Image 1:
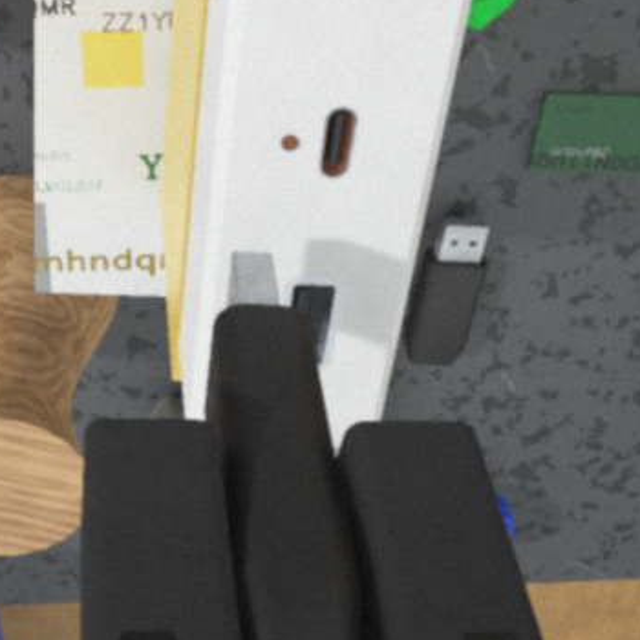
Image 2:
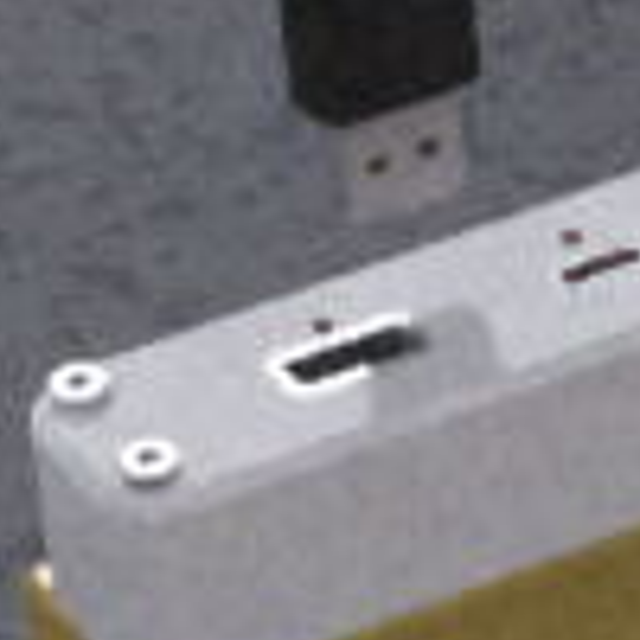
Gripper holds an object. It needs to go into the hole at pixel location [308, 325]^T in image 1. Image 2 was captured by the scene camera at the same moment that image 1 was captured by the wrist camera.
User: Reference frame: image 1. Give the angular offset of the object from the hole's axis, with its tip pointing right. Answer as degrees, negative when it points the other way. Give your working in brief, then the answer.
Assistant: Tip at x=246, y=293
30 mm back along its center line: x=271, y=505
If it were straight, that would be at x=284, y=506
The difference has a component of 12.5 px left
At about 11.37 px/mm, that's 12.5 / 11.37 = 1.1 mm
Its rear end leans asin(1.1 / 30) = 2° that way, so its tip points right
=> 2

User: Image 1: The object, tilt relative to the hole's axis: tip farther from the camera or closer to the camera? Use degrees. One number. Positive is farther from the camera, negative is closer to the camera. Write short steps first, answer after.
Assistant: Tip at x=246, y=293
30 mm back along its center line: x=271, y=505
If it were straight, that would be at x=284, y=506
The difference has a component of 2.7 px closer to the camera
At about 7.89 px/mm, that's 2.7 / 7.89 = 0.3 mm
Its rear end leans asin(0.3 / 30) = 1° that way, so its tip points farther from the camera
=> 1

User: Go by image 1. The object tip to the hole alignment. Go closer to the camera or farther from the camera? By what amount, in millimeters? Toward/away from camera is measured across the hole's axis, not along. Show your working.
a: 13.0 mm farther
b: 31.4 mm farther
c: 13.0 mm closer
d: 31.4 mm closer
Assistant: Image 1: tip at x=246, y=293, hole at x=308, y=325
Image 2: tip at x=398, y=200, hole at x=350, y=355
Let g be the gap along the axis, d the offset away from image 1's camera, and s the offset to the right in image 1
s ≈ -6.3 mm
In image 1 it looks -4.8 mm out along the axis: 0.66 g + 0.75 d + 0.03 s = -4.8
In image 2 it looks 13.8 mm out along the axis: 0.83 g - 0.36 d - 0.42 s = 13.8
Solving: g = 7.8 mm, d = -13.0 mm
=> a
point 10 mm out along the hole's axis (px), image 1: x=322, y=381
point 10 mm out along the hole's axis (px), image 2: x=341, y=263
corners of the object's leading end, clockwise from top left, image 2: x=329, y=210, x=443, y=170, x=467, y=190, x=352, y=230
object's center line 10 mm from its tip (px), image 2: x=388, y=106
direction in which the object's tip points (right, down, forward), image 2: [0.13, 0.87, 0.48]
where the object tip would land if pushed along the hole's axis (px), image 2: x=404, y=270
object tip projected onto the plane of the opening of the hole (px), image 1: x=239, y=252
